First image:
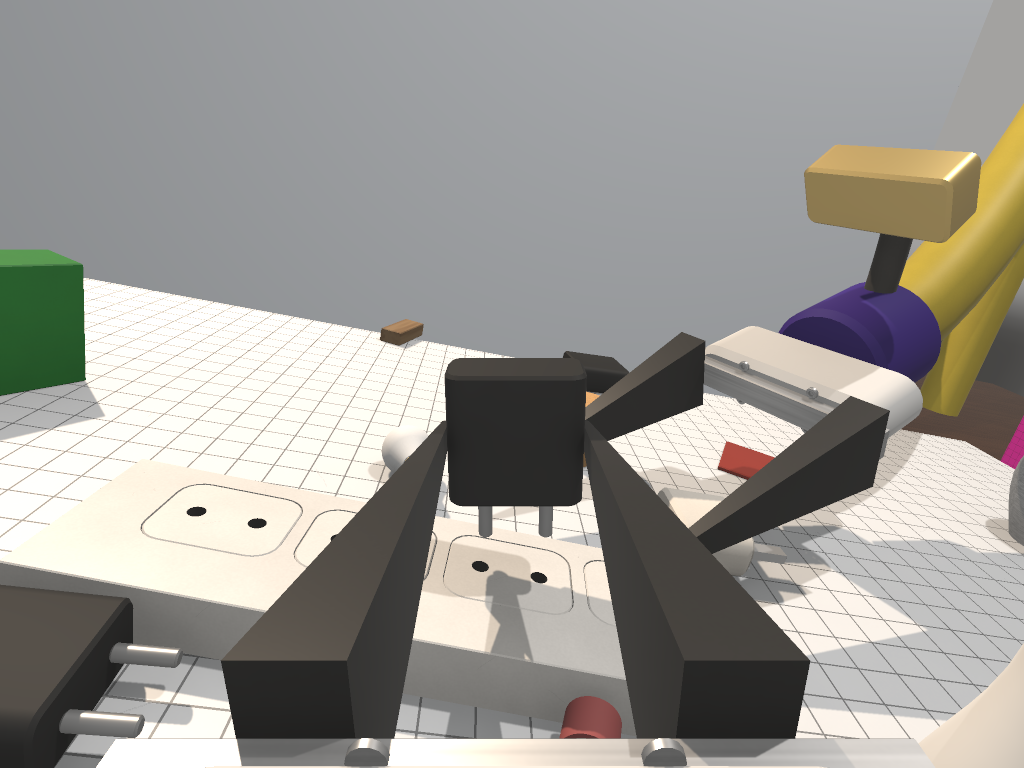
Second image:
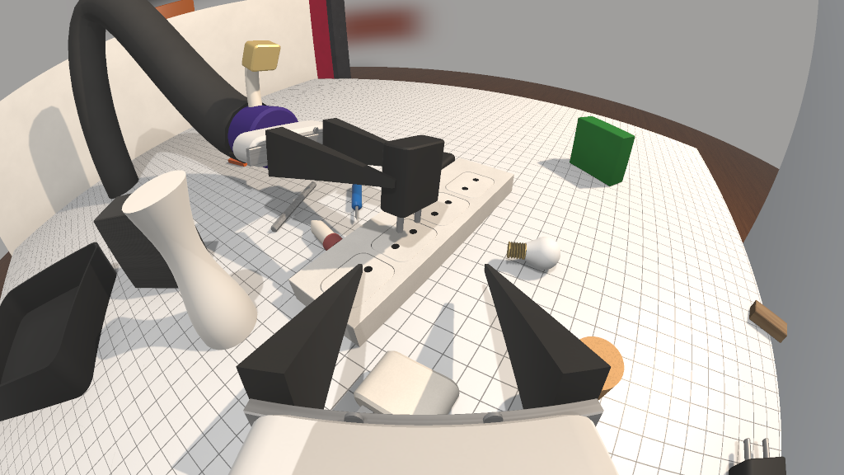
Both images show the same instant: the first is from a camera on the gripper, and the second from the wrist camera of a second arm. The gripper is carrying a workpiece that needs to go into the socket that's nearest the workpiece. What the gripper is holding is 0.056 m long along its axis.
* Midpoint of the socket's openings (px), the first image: x=509, y=571
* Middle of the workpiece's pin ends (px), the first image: x=515, y=534
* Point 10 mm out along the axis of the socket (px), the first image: x=516, y=545
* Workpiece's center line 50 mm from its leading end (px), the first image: x=515, y=385
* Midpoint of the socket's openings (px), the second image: x=404, y=238
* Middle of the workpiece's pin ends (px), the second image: x=408, y=226
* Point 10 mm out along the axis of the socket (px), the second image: x=403, y=226
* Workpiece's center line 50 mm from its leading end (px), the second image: x=414, y=150
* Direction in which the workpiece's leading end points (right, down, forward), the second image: [-0.09, 0.86, 0.50]
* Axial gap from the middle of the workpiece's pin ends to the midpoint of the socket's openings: 11 mm
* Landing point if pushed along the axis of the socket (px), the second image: x=409, y=240
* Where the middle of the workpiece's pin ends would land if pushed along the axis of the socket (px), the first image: x=508, y=564
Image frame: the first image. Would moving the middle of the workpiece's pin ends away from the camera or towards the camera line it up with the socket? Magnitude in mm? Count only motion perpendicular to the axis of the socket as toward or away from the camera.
Towards, 4 mm
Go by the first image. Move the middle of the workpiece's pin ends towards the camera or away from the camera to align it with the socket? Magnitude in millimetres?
Towards, 4 mm
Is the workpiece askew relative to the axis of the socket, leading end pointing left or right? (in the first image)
Right
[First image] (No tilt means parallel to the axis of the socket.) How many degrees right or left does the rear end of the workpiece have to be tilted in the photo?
12° right.
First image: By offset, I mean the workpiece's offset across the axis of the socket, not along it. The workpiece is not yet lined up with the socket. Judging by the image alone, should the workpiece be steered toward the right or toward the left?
Toward the right
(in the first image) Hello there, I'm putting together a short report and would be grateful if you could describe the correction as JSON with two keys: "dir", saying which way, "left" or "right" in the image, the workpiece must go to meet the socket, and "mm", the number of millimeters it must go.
{"dir": "right", "mm": 1}
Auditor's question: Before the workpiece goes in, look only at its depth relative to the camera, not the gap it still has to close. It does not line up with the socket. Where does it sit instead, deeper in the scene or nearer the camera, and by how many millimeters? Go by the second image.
Nearer the camera, 2 mm
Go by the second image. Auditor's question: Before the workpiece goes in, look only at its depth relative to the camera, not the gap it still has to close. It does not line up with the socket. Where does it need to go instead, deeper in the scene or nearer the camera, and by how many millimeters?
Deeper in the scene, 2 mm
